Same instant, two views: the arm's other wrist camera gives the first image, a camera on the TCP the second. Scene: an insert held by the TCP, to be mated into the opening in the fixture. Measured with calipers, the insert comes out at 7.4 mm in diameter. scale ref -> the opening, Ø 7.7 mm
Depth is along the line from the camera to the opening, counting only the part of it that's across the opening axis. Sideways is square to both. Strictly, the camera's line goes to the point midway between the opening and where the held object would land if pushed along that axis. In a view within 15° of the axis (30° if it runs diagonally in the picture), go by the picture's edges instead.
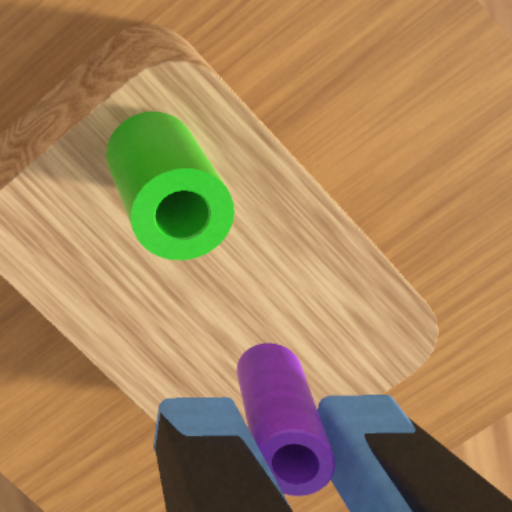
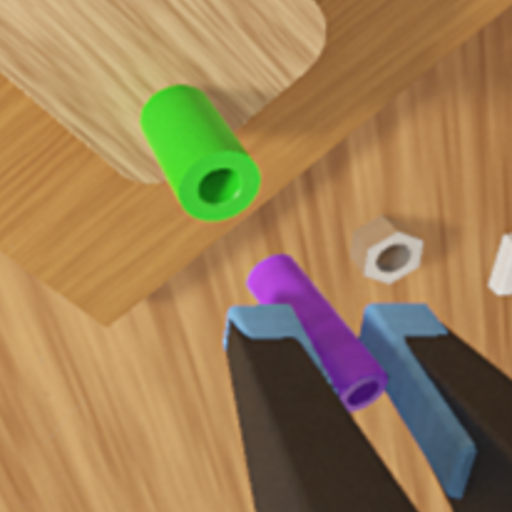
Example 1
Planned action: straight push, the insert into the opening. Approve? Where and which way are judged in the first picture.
Not yet. Swing the insert's back end 6° right and 11° away from the camera, pivoting on its tip. Shift the insert 0.7 mm left and 7.8 mm towards the camera. Then guide it straight in.
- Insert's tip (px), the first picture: [269, 371]
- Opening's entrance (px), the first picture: [182, 215]
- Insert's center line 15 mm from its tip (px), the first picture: [288, 438]
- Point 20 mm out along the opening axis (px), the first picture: [216, 283]
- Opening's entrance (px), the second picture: [219, 187]
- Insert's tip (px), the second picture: [271, 273]
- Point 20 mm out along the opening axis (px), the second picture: [266, 261]
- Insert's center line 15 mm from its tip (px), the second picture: [338, 361]
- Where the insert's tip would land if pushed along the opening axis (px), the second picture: [199, 158]
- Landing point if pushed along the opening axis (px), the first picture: [208, 255]
